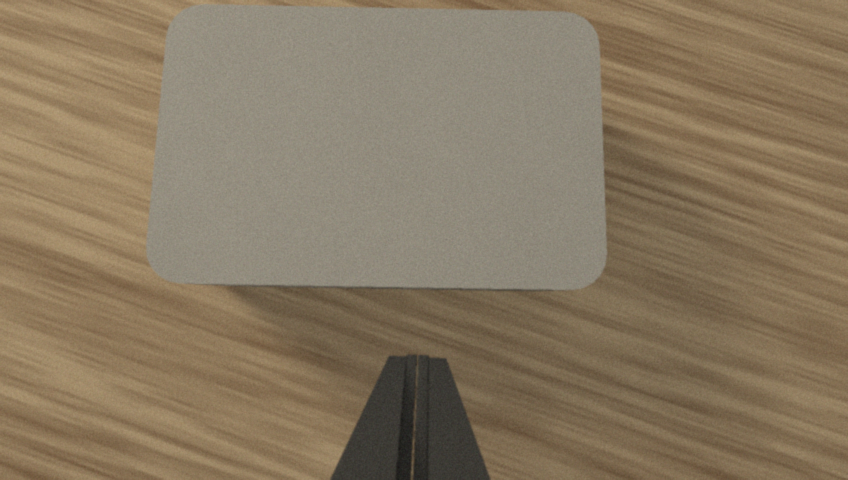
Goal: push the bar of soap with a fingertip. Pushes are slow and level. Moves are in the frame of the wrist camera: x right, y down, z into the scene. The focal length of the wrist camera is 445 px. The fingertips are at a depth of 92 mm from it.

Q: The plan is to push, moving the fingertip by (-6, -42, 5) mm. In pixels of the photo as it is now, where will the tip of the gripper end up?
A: (387, 174)

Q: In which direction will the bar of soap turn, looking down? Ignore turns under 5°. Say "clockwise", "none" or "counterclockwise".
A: none
